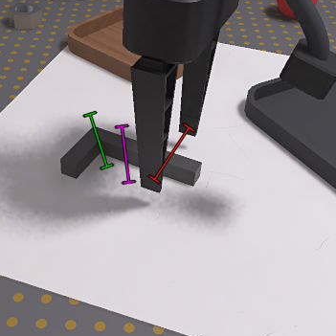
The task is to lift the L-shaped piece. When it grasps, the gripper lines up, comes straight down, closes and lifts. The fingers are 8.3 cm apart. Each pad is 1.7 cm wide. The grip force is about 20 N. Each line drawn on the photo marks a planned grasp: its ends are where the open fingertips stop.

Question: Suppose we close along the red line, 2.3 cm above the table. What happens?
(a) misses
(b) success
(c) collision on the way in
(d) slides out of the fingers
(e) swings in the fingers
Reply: a
